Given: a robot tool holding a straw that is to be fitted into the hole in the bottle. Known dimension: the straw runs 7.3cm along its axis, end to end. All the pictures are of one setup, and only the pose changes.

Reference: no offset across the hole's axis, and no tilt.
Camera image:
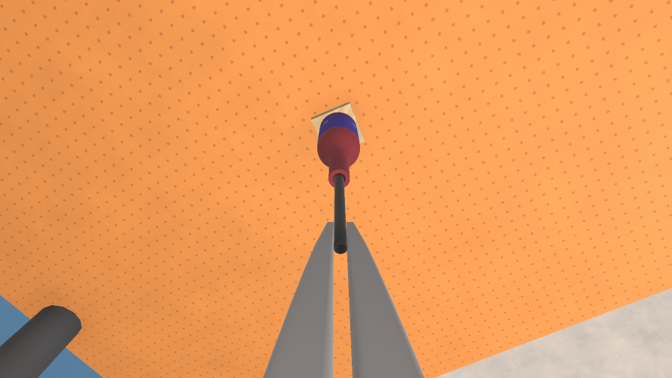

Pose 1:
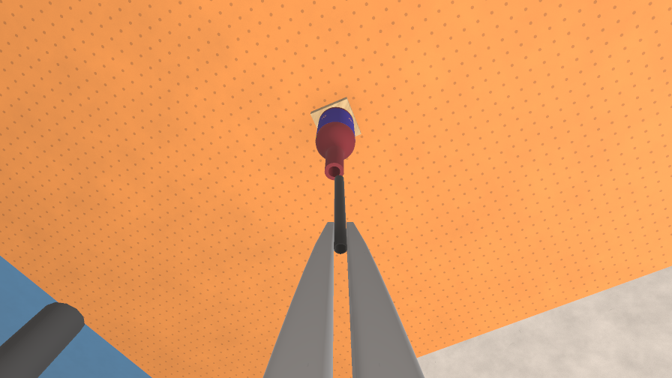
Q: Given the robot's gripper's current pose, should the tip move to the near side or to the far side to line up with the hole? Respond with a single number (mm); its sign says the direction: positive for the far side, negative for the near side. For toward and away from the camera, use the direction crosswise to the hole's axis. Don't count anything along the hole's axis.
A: 6

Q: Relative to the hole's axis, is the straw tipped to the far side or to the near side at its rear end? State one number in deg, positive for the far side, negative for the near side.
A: -2.5

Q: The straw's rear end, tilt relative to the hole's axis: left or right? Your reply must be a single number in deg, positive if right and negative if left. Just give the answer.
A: 0.7

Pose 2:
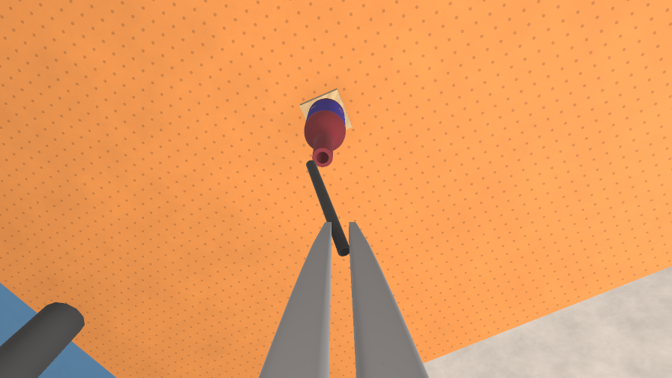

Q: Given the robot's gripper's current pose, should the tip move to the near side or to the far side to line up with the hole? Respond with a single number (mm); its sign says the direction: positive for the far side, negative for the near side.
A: 2

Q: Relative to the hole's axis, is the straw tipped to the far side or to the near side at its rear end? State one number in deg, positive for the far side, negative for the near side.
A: 9.7

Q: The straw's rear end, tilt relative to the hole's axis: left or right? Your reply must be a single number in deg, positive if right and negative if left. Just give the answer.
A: 17.2

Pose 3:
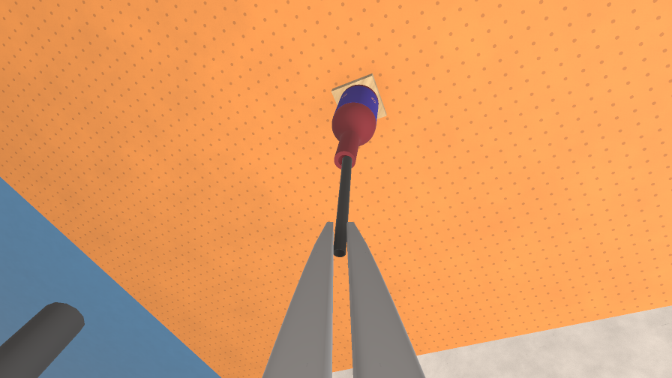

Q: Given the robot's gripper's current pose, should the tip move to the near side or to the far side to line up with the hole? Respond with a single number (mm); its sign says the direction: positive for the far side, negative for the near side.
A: 3

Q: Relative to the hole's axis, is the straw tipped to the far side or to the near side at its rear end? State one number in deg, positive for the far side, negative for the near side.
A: 5.7

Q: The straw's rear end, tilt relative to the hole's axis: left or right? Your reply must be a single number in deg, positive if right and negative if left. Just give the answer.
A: 5.2

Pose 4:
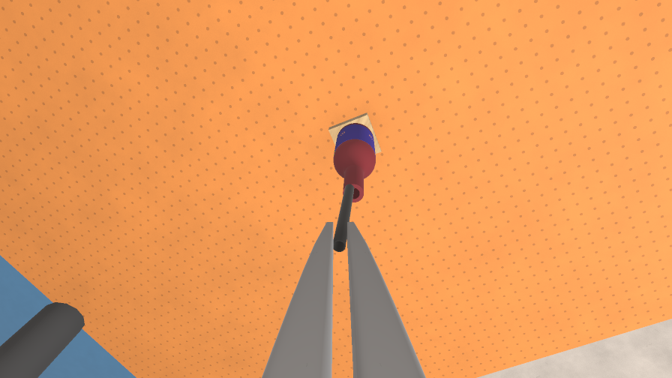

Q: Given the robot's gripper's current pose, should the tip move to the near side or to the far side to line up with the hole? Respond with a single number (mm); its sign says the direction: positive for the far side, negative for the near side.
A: 4

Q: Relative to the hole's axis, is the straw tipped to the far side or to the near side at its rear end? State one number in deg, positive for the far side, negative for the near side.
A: -6.5

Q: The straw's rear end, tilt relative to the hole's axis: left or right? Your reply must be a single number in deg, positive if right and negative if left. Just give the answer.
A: -2.5
